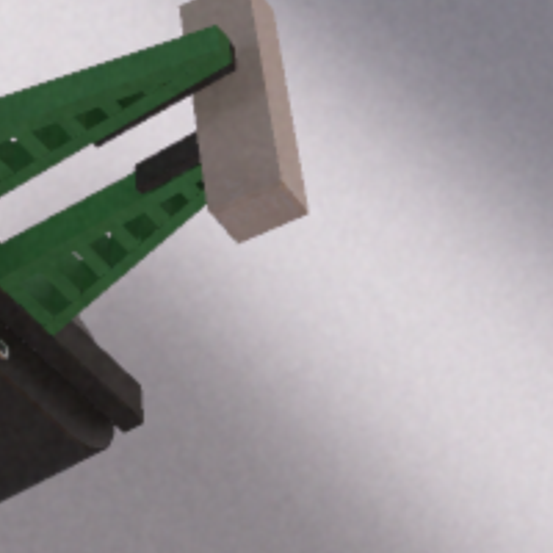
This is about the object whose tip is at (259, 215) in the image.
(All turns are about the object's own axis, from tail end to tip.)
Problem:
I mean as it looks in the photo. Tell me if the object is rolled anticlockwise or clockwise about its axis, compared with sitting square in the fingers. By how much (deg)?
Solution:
Clockwise, 5 deg
